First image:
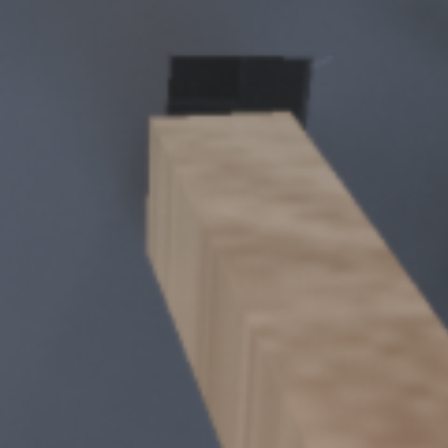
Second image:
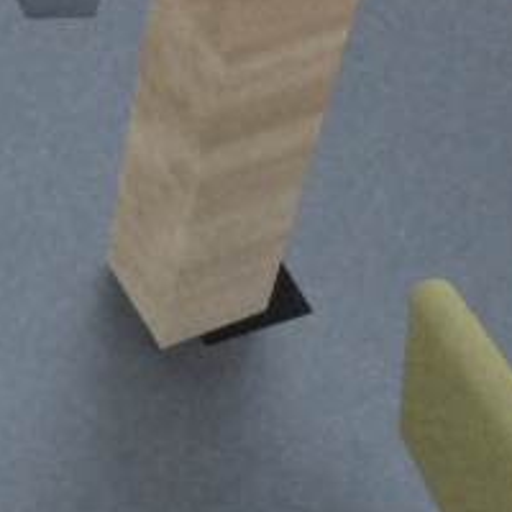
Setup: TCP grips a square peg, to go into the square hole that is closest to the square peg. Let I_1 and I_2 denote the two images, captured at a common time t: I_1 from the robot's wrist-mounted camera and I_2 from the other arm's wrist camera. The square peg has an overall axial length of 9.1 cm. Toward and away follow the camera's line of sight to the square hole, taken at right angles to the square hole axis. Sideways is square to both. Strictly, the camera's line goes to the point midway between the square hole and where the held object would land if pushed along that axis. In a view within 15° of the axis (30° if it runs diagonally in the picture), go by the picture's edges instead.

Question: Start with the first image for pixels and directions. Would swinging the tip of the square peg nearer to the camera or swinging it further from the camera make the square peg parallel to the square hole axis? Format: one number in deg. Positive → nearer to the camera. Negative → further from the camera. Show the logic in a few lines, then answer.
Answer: If it were straight, the square peg would be seen about 24° from end-on
It's seen about 23° from end-on
Its tail end leans 24 - 23 = 1° nearer to the camera, so its tip points further from the camera
=> 1
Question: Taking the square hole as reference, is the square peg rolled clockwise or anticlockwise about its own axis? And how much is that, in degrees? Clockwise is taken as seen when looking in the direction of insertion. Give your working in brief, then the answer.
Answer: Across its tip, its midline runs from [148, 184] to [286, 178]
Matched to the square hole, that would run from [148, 180] to [285, 181]
So it's rolled about 3° anticlockwise
=> 3° anticlockwise
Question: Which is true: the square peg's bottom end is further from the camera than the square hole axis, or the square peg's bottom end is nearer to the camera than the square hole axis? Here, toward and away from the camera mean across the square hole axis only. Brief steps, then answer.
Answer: The first image: tip at [217, 181], square hole at [236, 126]
The second image: tip at [184, 286], square hole at [232, 283]
Let g be the gap along the axis, d the offset away from the first image's camera, and s the offset to the right in the first image
s ≈ -3.3 mm
In the first image it looks 2.8 mm out along the axis: 0.38 g + 0.92 d + 0.03 s = 2.8
In the second image it looks -1.4 mm out along the axis: 0.61 g - 0.75 d - 0.25 s = -1.4
Solving: g = 0.2 mm, d = 3.1 mm
=> Further
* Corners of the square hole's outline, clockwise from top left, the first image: [170, 55], [313, 57], [298, 194], [159, 193]
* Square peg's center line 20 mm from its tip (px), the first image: [274, 286]
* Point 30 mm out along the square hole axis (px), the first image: [333, 286]
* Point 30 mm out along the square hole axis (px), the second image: [291, 59]
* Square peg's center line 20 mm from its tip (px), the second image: [217, 144]
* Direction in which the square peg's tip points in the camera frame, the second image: [-0.04, 0.62, 0.78]
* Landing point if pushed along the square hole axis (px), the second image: [184, 287]
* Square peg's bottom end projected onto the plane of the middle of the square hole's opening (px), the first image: [217, 180]
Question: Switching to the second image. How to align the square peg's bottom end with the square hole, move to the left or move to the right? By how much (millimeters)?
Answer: 4.2 mm right
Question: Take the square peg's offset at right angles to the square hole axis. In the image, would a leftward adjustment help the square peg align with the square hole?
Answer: No
